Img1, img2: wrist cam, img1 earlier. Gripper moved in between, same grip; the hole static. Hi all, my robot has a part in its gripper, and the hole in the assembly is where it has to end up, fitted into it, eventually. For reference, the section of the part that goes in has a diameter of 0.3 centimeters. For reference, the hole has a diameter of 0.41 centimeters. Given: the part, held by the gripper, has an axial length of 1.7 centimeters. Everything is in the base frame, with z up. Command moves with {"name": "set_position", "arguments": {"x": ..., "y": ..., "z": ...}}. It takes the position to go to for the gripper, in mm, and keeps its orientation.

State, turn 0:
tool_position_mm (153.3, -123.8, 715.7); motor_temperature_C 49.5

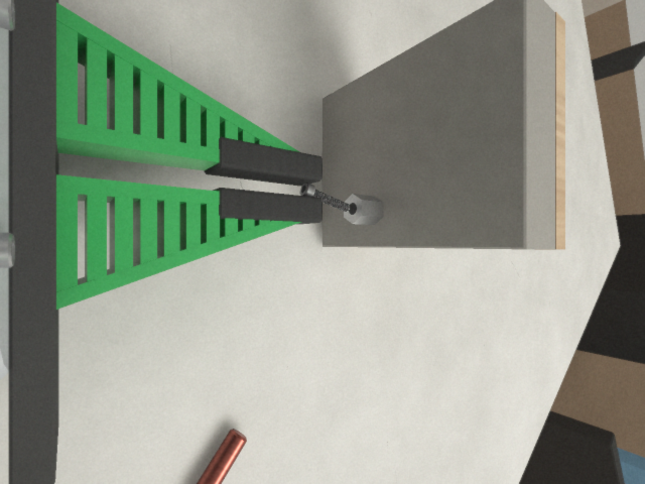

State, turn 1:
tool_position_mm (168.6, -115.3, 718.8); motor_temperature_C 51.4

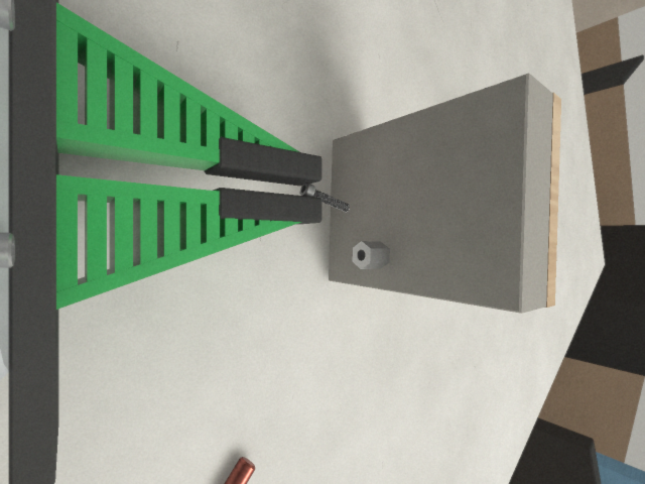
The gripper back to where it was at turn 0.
{"name": "set_position", "arguments": {"x": 153.3, "y": -123.8, "z": 715.7}}
